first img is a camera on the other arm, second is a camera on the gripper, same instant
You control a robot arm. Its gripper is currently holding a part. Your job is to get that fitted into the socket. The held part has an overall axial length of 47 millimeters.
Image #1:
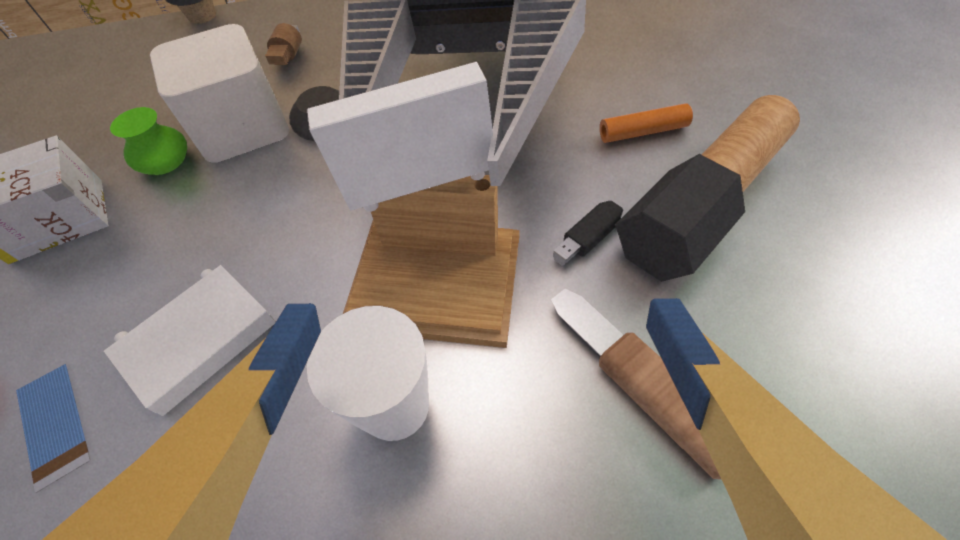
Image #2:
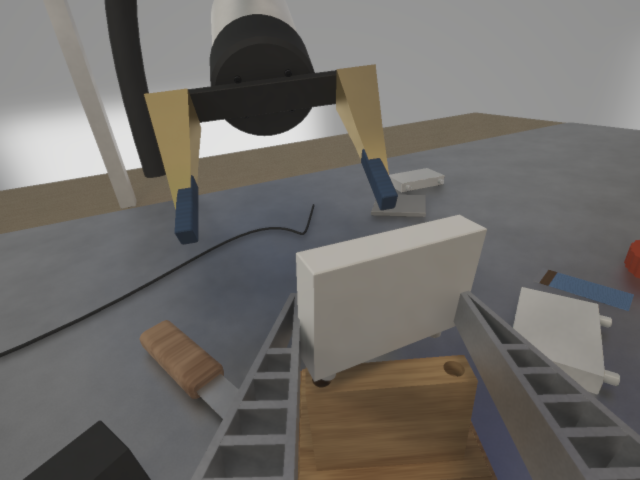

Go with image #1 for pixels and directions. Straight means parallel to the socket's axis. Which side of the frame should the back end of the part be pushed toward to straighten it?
Right

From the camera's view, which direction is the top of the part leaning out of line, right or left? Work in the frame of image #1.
Left

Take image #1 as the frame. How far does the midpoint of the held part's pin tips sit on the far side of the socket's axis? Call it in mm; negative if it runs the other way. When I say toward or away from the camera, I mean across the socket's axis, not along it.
-7.5

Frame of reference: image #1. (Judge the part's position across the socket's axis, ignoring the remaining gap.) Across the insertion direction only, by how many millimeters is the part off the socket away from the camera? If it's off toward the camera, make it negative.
-7.5 mm

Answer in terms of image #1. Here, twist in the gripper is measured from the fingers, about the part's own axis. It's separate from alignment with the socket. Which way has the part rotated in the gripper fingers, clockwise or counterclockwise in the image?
Counterclockwise

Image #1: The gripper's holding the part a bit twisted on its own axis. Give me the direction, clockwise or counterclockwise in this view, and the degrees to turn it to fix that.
Clockwise, 24°

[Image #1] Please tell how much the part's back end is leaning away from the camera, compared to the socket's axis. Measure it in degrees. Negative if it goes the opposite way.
3

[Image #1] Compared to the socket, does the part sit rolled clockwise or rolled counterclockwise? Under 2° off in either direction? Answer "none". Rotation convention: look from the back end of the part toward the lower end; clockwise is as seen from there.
counterclockwise

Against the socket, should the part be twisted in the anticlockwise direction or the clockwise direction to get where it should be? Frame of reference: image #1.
clockwise
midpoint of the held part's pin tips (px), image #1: (425, 191)
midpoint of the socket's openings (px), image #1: (429, 180)
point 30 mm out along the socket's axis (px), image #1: (419, 126)
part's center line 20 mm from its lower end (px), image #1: (414, 155)
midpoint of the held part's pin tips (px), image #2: (383, 352)
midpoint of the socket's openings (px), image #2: (387, 373)
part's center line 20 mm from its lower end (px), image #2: (388, 310)
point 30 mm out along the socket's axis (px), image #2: (388, 305)
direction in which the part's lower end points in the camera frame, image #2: [0.00, 0.88, 0.48]
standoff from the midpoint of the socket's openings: 2.1 mm
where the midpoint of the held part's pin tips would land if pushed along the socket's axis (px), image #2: (383, 356)
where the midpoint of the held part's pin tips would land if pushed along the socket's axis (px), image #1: (425, 194)

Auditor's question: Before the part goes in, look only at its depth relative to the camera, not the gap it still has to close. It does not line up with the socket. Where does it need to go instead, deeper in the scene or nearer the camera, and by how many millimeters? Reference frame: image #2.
Nearer the camera, 7.8 mm
